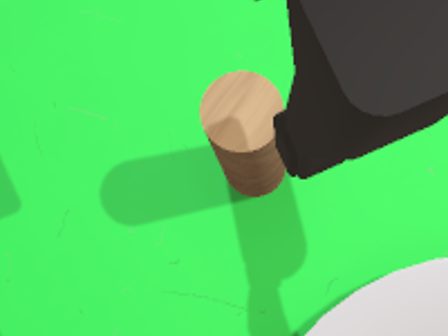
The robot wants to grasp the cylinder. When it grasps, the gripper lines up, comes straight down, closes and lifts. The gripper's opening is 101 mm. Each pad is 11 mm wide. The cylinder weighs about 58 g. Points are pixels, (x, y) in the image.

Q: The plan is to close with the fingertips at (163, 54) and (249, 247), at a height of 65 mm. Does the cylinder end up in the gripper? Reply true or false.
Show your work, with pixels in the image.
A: Way in: clear.
The fingers overlap it by 40 mm from their tips.
They meet a corner or a slope.
That's too steep for friction to hold.
Answer: false
